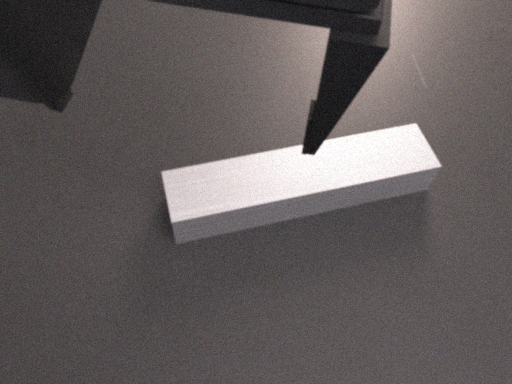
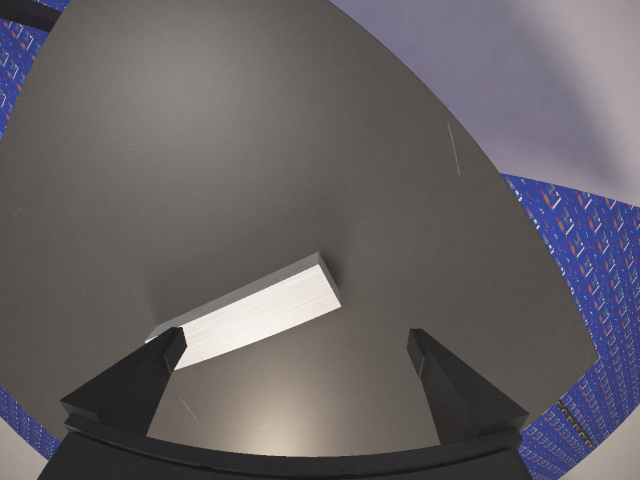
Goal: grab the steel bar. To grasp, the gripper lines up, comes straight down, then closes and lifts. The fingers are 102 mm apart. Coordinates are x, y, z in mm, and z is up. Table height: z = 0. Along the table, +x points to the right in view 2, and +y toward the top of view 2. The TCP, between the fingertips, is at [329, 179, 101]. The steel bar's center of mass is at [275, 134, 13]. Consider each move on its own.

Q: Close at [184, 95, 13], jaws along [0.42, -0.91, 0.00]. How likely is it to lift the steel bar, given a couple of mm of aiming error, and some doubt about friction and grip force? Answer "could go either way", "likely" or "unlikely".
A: unlikely

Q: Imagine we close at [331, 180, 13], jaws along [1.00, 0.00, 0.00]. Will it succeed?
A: No.

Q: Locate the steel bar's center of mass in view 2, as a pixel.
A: [233, 320]

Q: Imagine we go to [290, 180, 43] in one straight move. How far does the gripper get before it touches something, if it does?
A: All the way

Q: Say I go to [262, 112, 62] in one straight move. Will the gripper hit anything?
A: No.

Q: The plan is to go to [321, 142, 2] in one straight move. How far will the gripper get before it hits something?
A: About 82 mm

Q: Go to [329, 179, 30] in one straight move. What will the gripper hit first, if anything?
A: Nothing
